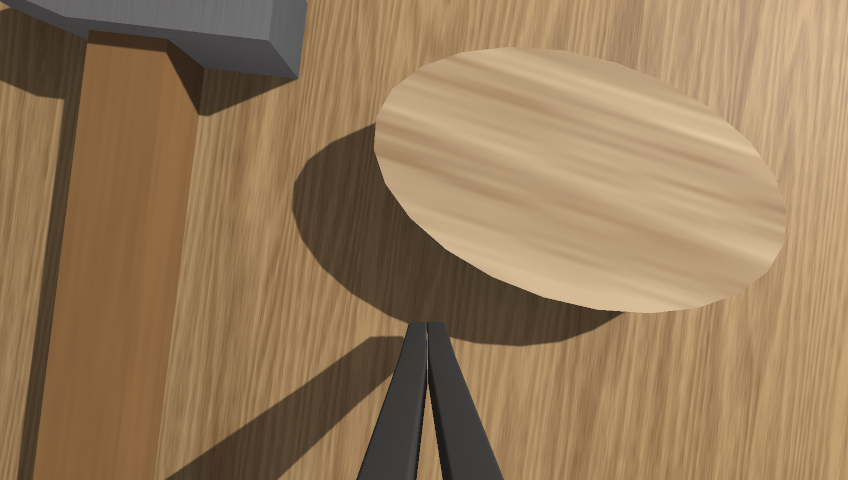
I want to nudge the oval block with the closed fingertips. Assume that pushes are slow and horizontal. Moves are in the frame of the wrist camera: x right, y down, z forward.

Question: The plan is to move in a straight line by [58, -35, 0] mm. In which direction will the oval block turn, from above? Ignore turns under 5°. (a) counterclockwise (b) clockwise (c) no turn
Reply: a

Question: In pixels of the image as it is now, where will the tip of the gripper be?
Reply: [603, 229]

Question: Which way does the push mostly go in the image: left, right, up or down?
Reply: right
